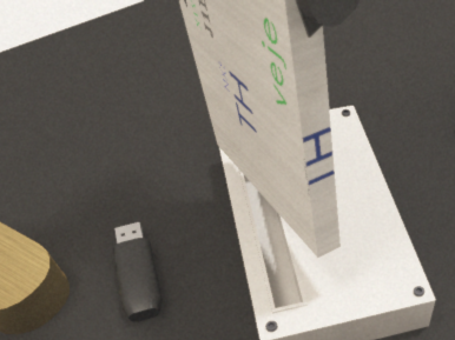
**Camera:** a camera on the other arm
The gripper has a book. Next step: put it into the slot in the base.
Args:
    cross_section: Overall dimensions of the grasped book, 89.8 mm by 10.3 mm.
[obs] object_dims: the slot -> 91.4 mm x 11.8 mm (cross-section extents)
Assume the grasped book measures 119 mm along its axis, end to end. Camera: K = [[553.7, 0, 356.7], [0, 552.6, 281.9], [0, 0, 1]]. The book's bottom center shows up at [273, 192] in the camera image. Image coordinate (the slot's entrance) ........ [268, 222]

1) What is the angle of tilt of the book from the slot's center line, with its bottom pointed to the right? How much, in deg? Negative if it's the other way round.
1
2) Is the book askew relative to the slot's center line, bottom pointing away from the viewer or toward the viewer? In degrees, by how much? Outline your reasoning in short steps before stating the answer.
If it were straight, the book would be seen about 43° from end-on
It's seen about 51° from end-on
Its top leans 51 - 43 = 8° away from the viewer, so its bottom points toward the viewer
Answer: 8 degrees toward
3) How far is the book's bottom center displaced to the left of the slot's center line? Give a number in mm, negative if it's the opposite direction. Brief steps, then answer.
Bottom at [273, 192], slot at [268, 222]
Gap along the axis ≈ 18.1 mm
Pushed straight in, it lands at [278, 219]
Its miss has a component of 10.0 px to the right
Scale that way ≈ 2.22 px/mm
Offset = 10.0 / 2.22 = 4.5 mm
Answer: -4.5
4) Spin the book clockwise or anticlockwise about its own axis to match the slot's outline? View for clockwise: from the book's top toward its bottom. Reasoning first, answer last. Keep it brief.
Across its bottom, its midline runs from [264, 196] to [282, 189]
Matched to the slot, that would run from [263, 194] to [283, 190]
So it's rolled about 18° anticlockwise
Answer: clockwise
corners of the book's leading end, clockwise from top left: [220, 146], [236, 140], [338, 248], [319, 258]
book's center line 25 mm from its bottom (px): [264, 143]
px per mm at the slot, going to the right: 2.2
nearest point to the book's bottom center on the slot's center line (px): [263, 194]
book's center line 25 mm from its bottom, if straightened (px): [266, 149]
